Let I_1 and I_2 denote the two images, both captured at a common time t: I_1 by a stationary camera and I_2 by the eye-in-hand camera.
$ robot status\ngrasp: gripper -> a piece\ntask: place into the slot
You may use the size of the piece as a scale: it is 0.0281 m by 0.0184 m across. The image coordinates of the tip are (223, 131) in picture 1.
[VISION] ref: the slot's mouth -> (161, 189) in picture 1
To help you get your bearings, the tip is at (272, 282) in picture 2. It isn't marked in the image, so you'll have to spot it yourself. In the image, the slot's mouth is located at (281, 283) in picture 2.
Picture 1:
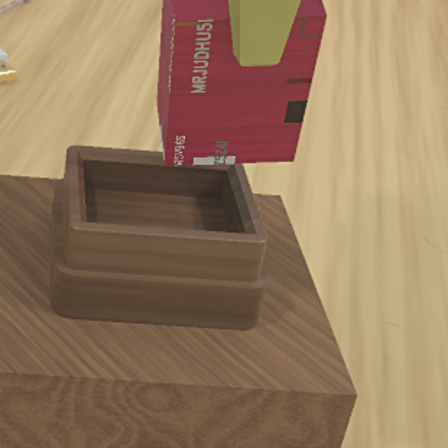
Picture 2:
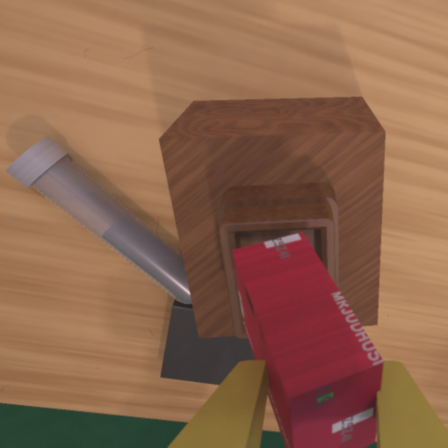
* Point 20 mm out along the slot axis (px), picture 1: (174, 114)
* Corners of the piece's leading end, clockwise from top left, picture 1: (156, 103), (278, 99), (293, 161), (164, 166)
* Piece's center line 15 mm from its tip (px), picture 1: (229, 86)
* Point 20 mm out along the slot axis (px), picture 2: (280, 326)
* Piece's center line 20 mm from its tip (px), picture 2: (297, 336)
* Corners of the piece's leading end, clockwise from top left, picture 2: (231, 250), (302, 232), (306, 308), (244, 328)
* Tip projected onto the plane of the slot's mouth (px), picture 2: (274, 251)
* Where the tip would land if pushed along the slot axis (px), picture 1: (211, 190)
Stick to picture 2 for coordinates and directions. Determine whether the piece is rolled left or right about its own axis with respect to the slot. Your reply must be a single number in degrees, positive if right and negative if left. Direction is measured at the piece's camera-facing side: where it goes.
-1.0
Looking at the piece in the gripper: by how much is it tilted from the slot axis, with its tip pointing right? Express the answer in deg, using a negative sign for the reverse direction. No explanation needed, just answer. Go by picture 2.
-19.3
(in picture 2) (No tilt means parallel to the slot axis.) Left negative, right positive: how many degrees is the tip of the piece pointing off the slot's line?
-19.3°
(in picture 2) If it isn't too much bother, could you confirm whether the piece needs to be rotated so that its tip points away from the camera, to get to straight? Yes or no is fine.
Yes
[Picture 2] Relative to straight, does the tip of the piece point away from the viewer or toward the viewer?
toward
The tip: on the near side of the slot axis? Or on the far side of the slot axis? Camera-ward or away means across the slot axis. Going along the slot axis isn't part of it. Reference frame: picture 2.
Near side
